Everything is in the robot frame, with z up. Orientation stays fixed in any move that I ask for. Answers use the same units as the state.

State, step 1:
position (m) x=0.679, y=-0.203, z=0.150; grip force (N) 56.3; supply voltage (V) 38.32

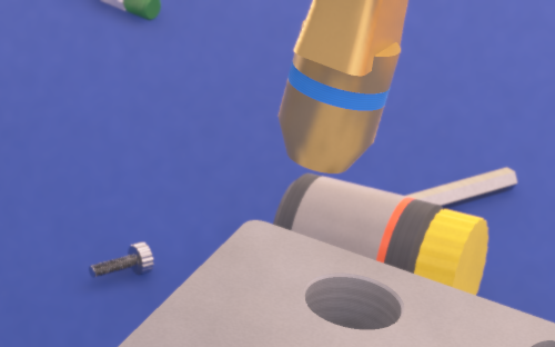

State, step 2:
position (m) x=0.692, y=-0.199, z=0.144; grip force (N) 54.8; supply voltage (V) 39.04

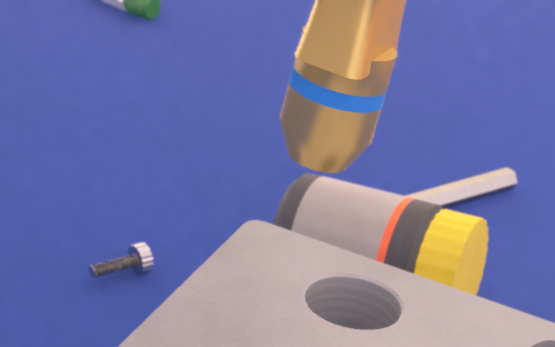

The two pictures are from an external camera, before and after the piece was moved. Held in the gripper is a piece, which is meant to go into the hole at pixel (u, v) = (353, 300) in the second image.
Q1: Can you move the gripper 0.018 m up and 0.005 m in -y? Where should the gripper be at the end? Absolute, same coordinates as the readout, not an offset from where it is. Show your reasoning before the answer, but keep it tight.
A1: Now at x=0.692, y=-0.199, z=0.144
Move by x=0.000, y=-0.005, z=0.018
x: 0.692 + 0.000 = 0.692
y: -0.199 - 0.005 = -0.204
z: 0.144 + 0.018 = 0.162
Answer: x=0.692, y=-0.204, z=0.162
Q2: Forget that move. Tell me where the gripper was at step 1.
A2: x=0.679, y=-0.203, z=0.150
